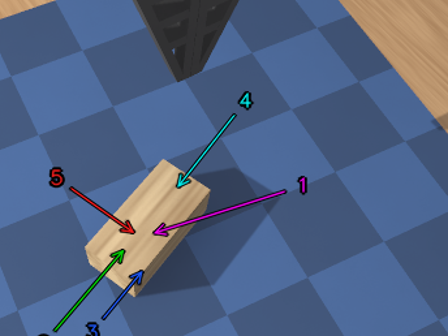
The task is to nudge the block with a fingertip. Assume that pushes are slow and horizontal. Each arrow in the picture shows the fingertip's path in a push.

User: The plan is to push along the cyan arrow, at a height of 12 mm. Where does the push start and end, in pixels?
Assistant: From (234, 115) to (178, 185)

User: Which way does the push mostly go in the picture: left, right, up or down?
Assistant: down

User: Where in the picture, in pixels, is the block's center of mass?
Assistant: (149, 227)

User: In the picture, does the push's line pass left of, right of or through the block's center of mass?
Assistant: Through it

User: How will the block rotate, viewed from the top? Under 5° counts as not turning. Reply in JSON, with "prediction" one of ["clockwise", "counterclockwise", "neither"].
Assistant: {"prediction": "neither"}
